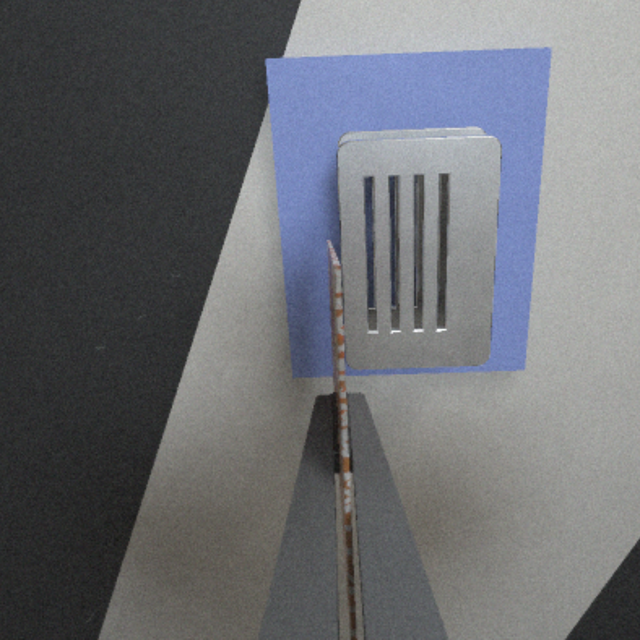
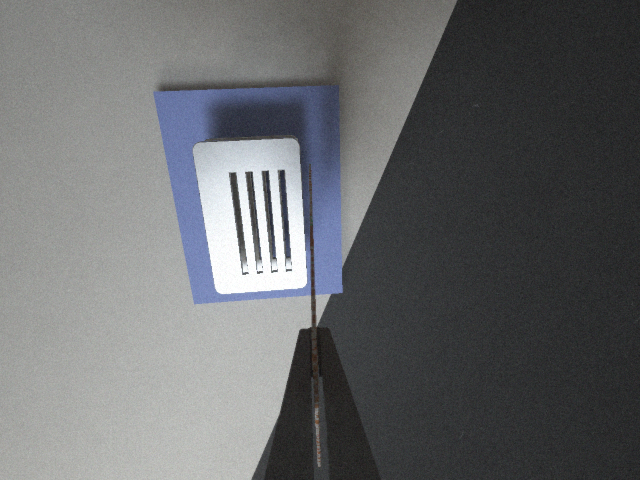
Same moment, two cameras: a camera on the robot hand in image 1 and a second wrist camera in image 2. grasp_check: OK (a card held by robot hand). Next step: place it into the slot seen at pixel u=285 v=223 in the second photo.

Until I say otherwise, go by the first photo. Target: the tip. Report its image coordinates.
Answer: [332, 332]

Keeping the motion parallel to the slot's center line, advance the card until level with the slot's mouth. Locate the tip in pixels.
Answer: [335, 288]

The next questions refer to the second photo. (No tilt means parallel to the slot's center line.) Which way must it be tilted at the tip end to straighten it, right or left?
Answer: left

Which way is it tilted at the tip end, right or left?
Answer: right

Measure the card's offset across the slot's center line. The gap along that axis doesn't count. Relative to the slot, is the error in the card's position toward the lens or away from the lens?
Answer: Toward the lens

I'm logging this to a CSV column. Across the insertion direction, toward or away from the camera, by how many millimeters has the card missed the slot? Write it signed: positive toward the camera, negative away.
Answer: 10.1

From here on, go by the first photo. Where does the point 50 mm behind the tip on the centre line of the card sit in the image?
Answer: [337, 383]

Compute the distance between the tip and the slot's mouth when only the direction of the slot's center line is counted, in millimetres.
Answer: 31.3 mm

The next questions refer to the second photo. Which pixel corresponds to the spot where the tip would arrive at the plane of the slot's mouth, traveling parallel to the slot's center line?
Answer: [308, 203]

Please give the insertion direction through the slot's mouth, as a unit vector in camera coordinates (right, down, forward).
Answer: [-0.09, -0.35, 0.93]

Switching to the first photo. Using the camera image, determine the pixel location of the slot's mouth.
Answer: [371, 258]

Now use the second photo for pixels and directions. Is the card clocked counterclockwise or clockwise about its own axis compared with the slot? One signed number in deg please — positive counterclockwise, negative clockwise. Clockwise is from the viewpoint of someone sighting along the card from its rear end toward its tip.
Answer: 0

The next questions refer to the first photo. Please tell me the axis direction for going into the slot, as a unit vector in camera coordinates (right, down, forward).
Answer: [0.00, -0.35, 0.94]

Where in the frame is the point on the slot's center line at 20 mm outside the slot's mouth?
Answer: [373, 282]

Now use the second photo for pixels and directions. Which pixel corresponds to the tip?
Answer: [312, 220]

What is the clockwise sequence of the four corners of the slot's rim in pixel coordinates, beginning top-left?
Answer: [278, 170], [284, 170], [291, 270], [286, 271]

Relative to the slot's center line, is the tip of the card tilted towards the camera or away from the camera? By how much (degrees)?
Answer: towards, 17°

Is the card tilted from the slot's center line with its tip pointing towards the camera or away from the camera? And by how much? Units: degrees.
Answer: towards, 17°

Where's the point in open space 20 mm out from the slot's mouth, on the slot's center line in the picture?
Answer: [285, 236]

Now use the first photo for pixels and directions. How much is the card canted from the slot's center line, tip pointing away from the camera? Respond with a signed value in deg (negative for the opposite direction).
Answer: 17

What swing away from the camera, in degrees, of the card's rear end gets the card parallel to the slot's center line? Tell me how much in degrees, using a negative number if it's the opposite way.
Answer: 17
